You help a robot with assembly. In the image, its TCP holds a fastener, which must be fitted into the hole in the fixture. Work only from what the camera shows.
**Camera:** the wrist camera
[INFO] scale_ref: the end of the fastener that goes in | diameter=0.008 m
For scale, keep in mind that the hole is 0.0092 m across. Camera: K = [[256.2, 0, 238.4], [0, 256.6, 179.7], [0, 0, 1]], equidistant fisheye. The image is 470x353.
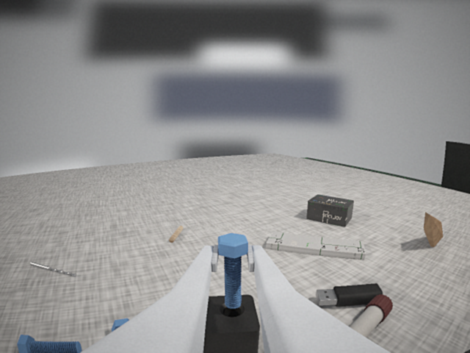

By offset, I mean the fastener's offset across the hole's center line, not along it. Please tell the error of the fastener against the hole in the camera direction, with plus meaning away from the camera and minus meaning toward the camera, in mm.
-1.6 mm

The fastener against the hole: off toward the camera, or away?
toward the camera

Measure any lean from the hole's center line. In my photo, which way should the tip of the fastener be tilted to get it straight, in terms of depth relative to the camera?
Away from the camera

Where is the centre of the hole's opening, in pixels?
(232, 309)

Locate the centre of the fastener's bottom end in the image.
(233, 304)

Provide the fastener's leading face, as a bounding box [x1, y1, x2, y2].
[225, 299, 241, 308]

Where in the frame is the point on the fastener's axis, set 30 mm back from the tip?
(232, 249)

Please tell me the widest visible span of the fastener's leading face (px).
16 px

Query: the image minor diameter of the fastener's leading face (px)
9 px

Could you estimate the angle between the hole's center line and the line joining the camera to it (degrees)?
49 degrees

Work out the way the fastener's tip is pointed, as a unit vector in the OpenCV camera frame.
[0.00, 0.99, 0.17]

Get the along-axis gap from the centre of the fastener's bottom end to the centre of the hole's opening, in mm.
4.6 mm

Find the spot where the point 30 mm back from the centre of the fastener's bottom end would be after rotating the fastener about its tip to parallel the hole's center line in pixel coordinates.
(232, 251)
